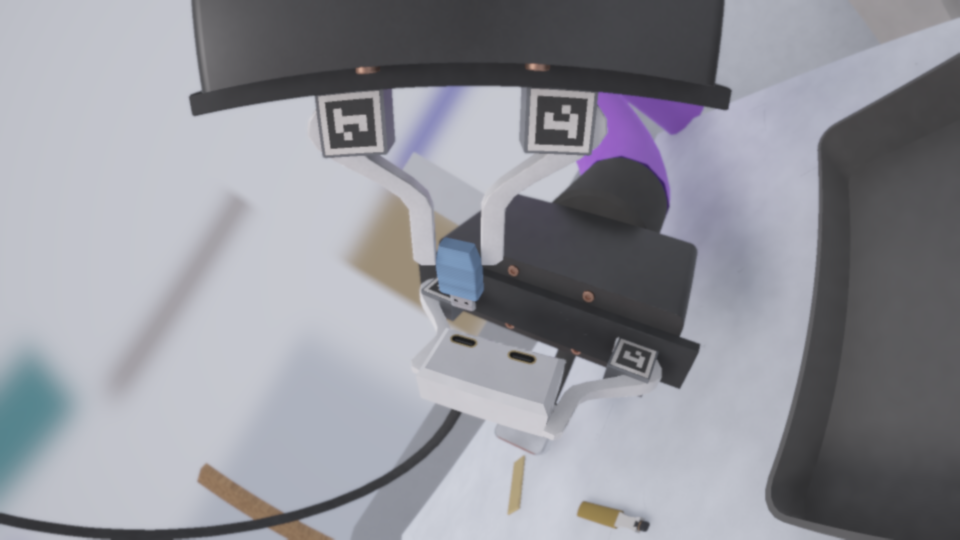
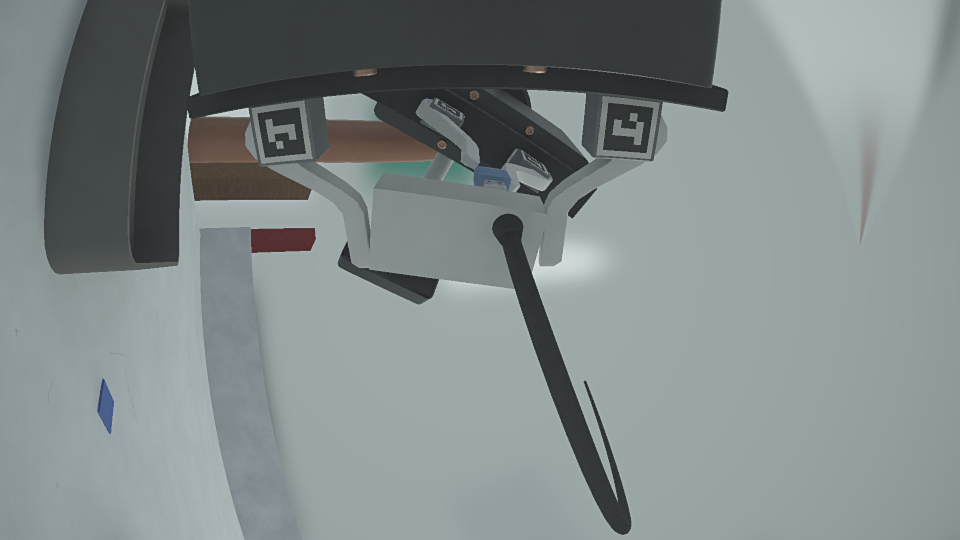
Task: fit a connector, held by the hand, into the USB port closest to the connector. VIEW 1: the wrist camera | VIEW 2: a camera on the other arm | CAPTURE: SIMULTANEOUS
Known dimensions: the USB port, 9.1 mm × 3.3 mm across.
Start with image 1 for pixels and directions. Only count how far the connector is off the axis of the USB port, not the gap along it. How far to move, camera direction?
1 mm away from the camera.
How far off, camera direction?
1 mm too close to the camera.
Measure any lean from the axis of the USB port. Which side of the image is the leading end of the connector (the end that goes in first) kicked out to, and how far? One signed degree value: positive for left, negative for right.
-2°
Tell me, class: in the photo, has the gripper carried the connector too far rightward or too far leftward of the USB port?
It has carried it too far rightward.
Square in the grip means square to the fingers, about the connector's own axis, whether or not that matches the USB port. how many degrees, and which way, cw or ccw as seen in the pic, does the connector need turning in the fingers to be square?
24° ccw
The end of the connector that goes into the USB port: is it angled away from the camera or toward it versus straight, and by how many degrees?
Away from the camera, 4°
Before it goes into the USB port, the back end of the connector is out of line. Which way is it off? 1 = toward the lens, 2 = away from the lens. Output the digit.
1
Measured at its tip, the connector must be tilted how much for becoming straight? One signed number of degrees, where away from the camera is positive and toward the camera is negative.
-4°
